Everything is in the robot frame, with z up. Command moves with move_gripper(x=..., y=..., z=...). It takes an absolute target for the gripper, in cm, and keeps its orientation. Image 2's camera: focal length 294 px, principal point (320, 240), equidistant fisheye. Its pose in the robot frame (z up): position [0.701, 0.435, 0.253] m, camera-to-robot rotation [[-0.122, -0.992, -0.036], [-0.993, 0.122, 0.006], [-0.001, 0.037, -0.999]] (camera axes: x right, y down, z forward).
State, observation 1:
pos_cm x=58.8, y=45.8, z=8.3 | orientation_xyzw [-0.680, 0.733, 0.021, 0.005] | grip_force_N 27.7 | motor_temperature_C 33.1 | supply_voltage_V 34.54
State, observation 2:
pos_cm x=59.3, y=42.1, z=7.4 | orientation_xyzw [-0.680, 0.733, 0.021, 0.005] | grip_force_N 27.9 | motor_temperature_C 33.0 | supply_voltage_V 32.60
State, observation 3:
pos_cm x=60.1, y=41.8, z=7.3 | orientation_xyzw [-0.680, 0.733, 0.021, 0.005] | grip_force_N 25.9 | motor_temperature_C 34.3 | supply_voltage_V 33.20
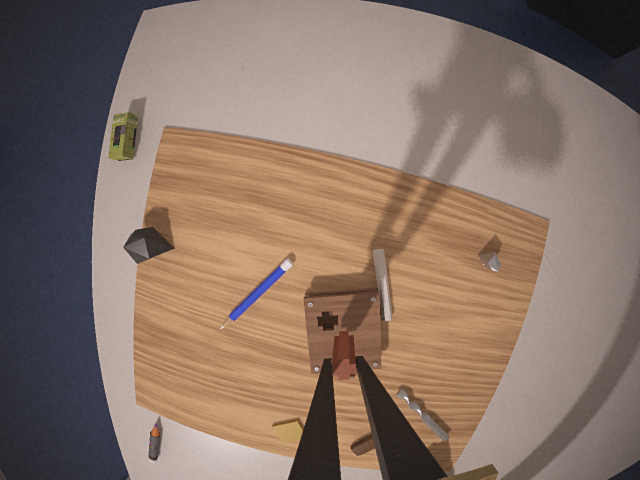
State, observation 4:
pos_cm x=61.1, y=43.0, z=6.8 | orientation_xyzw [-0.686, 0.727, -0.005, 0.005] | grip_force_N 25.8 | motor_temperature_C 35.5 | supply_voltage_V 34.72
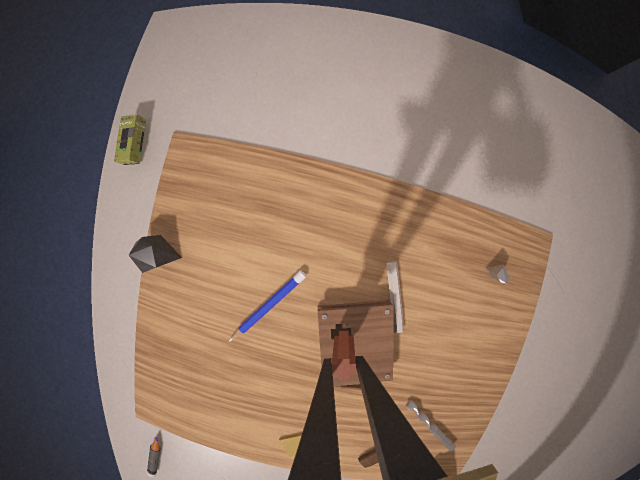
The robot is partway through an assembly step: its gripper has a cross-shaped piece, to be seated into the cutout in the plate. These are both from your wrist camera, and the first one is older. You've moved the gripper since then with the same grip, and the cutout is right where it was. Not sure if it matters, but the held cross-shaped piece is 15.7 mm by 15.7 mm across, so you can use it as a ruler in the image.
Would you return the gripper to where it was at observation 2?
move_gripper(x=59.3, y=42.1, z=7.4)
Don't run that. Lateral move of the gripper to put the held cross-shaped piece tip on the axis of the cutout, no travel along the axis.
move_gripper(x=61.4, y=43.1, z=6.8)
